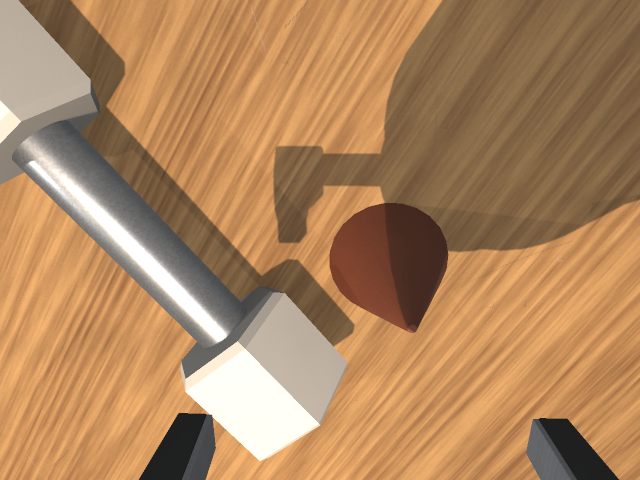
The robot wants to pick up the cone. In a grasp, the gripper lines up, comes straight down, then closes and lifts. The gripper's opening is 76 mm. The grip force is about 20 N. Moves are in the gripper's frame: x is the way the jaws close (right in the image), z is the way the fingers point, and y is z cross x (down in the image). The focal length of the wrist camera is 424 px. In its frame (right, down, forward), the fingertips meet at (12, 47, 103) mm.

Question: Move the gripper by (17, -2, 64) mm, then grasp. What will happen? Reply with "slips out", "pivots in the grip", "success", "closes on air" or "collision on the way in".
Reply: success

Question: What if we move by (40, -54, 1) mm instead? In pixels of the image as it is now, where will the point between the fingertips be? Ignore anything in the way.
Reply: (578, 220)

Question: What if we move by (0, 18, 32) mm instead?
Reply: (359, 402)

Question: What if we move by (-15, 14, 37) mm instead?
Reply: (313, 384)
